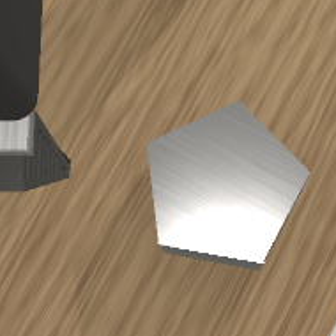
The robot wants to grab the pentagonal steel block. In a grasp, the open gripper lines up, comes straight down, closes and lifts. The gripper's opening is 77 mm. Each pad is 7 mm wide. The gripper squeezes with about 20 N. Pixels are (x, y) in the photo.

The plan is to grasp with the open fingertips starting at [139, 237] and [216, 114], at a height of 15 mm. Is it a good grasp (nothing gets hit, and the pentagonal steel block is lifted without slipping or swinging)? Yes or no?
No
